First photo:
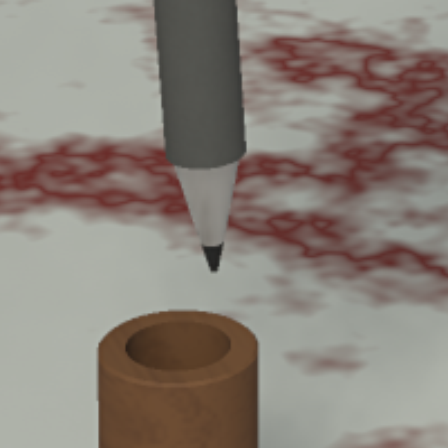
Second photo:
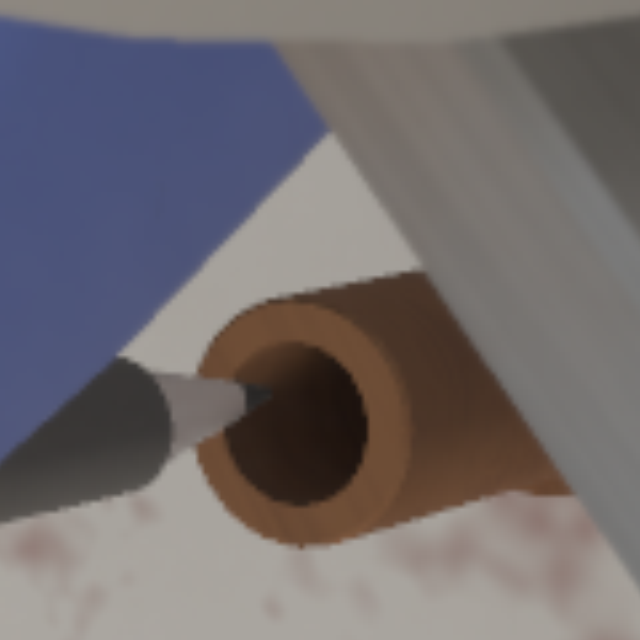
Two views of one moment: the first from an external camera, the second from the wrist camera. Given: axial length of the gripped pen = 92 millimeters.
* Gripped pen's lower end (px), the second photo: (265, 392)
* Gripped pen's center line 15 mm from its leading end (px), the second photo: (122, 424)
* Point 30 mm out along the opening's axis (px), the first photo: (176, 115)

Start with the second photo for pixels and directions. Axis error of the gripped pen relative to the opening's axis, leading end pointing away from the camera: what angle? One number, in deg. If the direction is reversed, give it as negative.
-3
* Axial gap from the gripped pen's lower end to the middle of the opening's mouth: 8.5 mm
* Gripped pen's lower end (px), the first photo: (214, 270)

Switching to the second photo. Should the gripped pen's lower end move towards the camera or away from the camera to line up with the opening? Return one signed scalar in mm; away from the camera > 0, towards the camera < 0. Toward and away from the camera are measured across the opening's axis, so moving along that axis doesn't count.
4.4

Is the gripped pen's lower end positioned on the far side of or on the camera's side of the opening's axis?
Camera's side
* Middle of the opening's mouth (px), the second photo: (293, 424)
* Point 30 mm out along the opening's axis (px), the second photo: (29, 490)
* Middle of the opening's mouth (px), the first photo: (178, 345)

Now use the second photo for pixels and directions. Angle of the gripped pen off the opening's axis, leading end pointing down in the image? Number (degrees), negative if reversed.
1

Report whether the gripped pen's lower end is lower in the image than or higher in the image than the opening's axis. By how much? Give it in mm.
2.7 mm higher

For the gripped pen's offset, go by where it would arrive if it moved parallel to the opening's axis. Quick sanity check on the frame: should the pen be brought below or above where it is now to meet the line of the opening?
Below
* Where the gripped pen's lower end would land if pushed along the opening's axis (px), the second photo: (335, 376)
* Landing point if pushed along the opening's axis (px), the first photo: (214, 333)
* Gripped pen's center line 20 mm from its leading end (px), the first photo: (203, 117)
